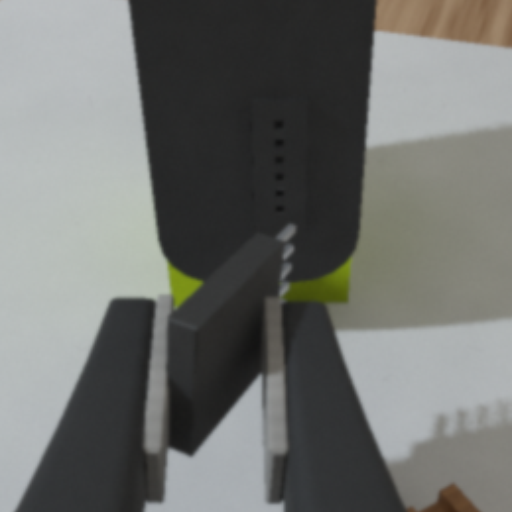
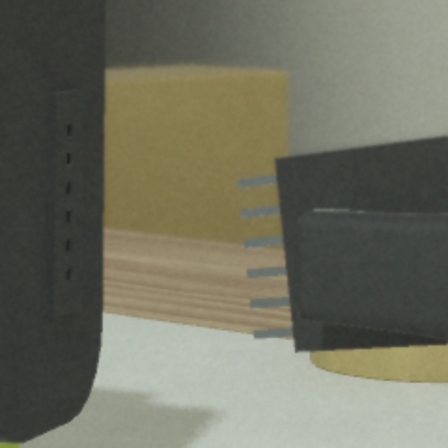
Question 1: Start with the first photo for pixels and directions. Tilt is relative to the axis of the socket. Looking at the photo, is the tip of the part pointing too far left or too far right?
It's pointing too far right.
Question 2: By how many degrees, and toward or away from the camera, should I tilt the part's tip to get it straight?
13 degrees, toward the camera.
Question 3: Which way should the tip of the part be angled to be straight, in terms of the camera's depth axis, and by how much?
Toward the camera, 13°
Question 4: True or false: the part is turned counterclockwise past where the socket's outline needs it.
False
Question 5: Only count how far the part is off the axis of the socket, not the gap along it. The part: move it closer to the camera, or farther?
Closer
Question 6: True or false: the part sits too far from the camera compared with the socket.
True
